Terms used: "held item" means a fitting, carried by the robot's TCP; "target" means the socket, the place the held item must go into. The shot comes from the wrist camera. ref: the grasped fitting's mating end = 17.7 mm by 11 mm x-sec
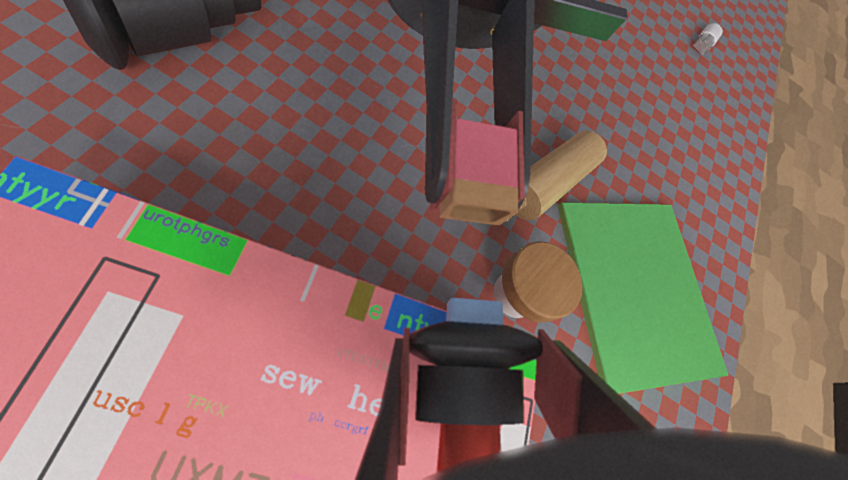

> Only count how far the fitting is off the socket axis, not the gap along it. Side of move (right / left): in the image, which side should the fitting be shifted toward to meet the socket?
Right
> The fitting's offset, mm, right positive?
-1 mm
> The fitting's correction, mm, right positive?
1 mm
